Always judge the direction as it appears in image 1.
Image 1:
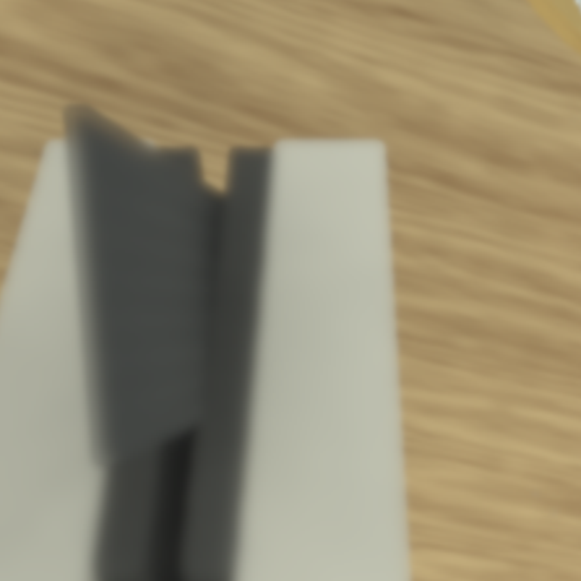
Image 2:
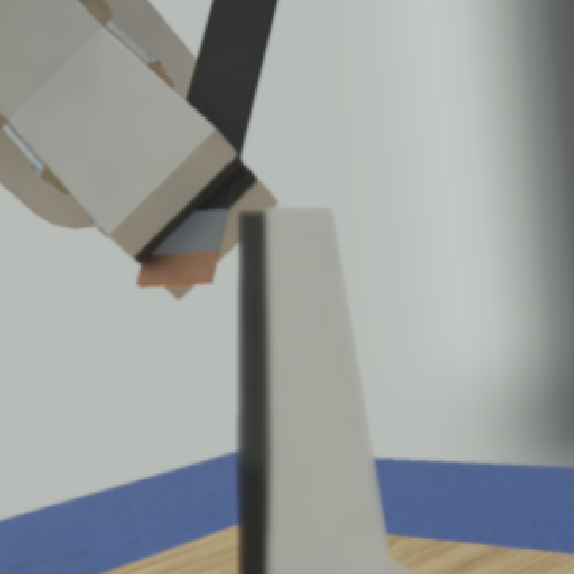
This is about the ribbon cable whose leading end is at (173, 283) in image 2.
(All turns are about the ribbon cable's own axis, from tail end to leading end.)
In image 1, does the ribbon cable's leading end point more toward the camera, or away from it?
Away
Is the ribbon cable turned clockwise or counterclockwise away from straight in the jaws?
Counterclockwise
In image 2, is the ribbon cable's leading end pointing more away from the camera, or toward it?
Toward
